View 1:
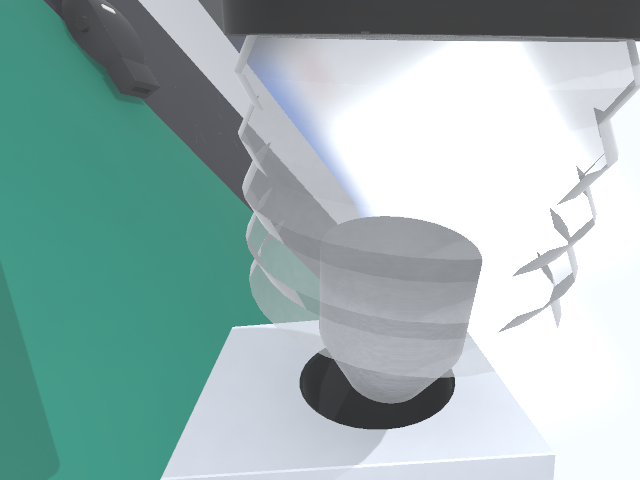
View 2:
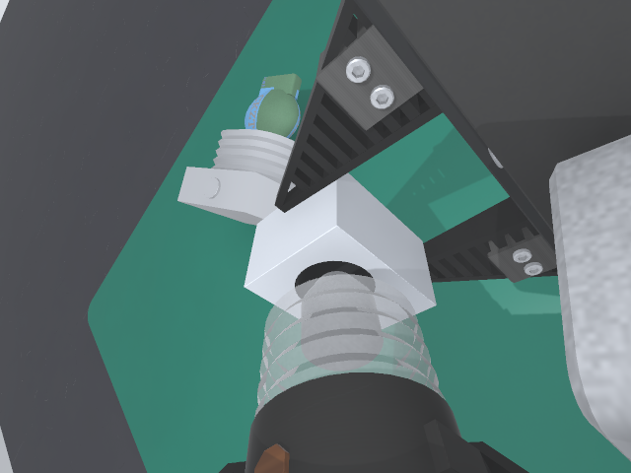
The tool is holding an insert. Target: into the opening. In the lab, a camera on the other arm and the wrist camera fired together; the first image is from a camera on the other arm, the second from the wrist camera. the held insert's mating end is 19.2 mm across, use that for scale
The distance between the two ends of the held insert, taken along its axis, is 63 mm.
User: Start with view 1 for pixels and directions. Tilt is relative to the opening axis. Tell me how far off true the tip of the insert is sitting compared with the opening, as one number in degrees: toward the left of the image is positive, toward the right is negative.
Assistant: 7.2°
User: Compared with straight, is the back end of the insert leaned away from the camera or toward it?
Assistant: Toward the camera
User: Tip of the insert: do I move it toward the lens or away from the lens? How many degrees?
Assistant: Toward the lens, 10.4°
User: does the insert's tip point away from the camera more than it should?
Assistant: yes
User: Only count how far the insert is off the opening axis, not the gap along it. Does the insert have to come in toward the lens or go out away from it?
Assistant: out
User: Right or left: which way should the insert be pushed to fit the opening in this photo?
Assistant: It should be pushed to the left.
